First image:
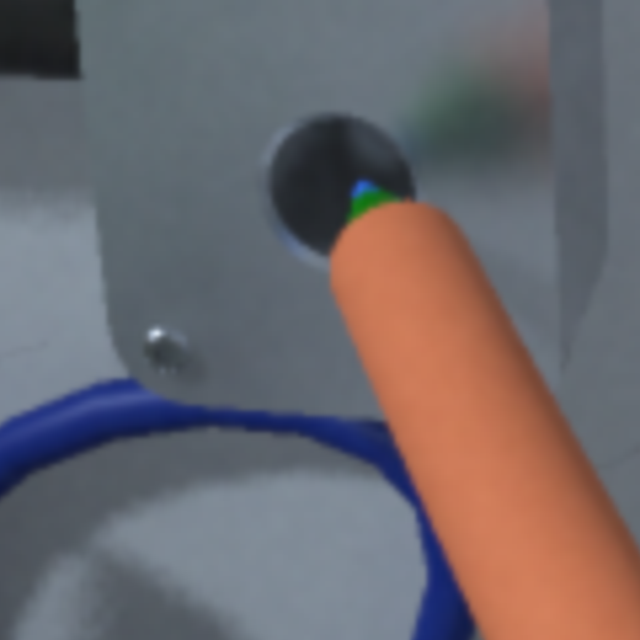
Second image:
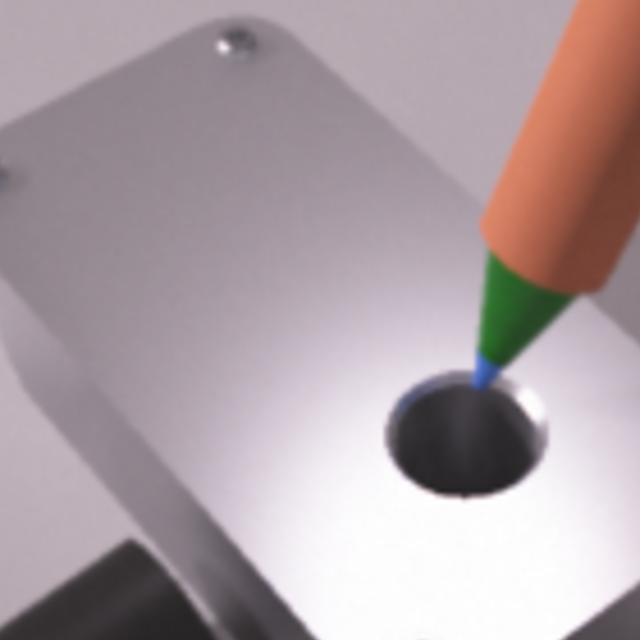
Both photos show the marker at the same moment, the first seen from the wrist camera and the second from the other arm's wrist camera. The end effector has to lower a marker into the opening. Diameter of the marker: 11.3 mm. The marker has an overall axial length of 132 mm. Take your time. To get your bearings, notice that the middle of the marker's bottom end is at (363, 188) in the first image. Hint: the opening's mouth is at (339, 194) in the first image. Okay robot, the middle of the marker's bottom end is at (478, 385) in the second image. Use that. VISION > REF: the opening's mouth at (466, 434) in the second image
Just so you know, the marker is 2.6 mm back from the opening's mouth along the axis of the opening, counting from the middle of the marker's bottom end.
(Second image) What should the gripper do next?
Tilt the marker's back end 23° to the left and 13° nearer to the camera, pivoting on its leading end. Shift the marker 1.2 mm to the left and 3.2 mm nearer to the camera. Then slide it straight in.
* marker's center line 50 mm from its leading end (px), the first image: (522, 516)
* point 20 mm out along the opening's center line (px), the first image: (272, 293)
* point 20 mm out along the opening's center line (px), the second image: (461, 264)
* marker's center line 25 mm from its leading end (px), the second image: (604, 129)
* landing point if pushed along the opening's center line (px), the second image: (479, 405)
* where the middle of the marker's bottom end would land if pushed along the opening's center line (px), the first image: (370, 176)
